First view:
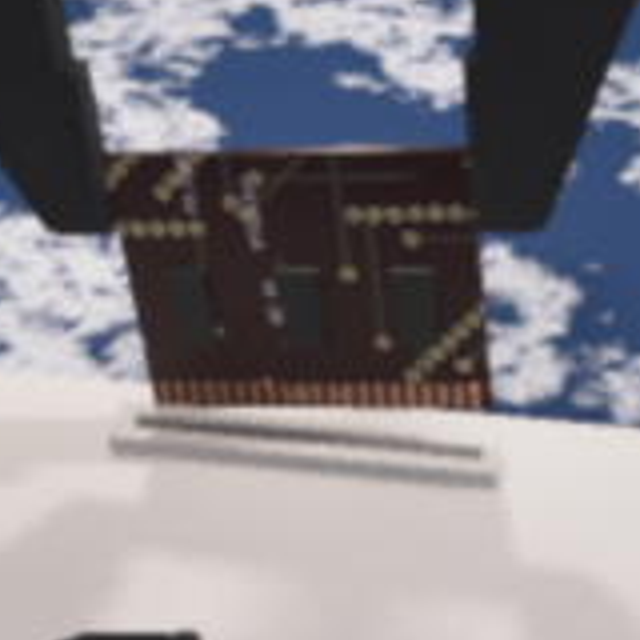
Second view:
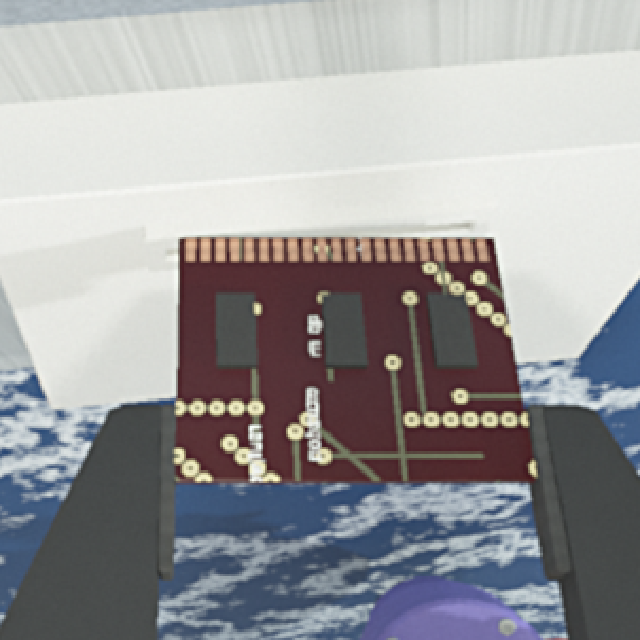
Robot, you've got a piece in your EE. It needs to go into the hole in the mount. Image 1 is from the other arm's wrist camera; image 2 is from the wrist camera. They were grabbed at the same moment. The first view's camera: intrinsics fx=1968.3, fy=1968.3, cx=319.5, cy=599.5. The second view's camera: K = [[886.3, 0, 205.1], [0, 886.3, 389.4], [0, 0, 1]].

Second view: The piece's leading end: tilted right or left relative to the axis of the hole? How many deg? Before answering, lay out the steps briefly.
Leading end at (335, 239)
30 mm back along its center line: (351, 437)
If it were straight, that would be at (376, 436)
The difference has a component of 24.6 px left
At about 8.15 px/mm, that's 24.6 / 8.15 = 3.0 mm
Its tail end leans asin(3.0 / 30) = 6° that way, so its leading end points right
So: Right, 6 degrees
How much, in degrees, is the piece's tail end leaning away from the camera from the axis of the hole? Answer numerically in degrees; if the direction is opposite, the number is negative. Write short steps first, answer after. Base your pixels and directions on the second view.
Leading end at (335, 239)
30 mm back along its center line: (351, 437)
If it were straight, that would be at (376, 436)
The difference has a component of 2.3 px towards the camera
At about 2.99 px/mm, that's 2.3 / 2.99 = 0.8 mm
Its tail end leans asin(0.8 / 30) = 2° that way, so its leading end points away from the camera
So: -2
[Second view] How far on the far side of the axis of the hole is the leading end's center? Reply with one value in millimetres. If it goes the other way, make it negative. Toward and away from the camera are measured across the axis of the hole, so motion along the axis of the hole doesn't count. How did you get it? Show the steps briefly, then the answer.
The second view: leading end at (335, 239), hole at (320, 241)
The first view: leading end at (321, 405), hole at (306, 435)
Let g be the gap along the axis, d the offset away from the second view's camera, and s the offset to the right in the second view
s ≈ 2.1 mm
In the second view it looks 0.3 mm out along the axis: 0.82 g + 0.57 d - 0.01 s = 0.3
In the first view it looks 3.7 mm out along the axis: 0.8 g - 0.6 d + 0.01 s = 3.7
Solving: g = 2.4 mm, d = -2.9 mm
So: -2.9
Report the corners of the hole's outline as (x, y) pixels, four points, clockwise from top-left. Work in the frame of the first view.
(139, 415), (481, 447), (479, 457), (135, 424)
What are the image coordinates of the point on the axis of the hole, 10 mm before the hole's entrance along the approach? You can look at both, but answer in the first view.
(304, 370)
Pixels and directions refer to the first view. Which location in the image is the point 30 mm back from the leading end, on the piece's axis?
(290, 196)
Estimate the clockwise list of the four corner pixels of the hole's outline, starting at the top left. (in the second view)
(167, 251), (473, 222), (469, 231), (168, 259)
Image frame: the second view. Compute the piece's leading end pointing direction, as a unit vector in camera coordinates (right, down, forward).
[0.00, -0.89, 0.45]
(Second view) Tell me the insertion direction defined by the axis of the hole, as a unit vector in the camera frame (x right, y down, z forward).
[-0.10, -0.89, 0.44]
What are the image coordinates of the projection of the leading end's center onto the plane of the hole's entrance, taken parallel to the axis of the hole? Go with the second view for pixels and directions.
(332, 225)
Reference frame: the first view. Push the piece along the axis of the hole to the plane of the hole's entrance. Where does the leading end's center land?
(322, 421)
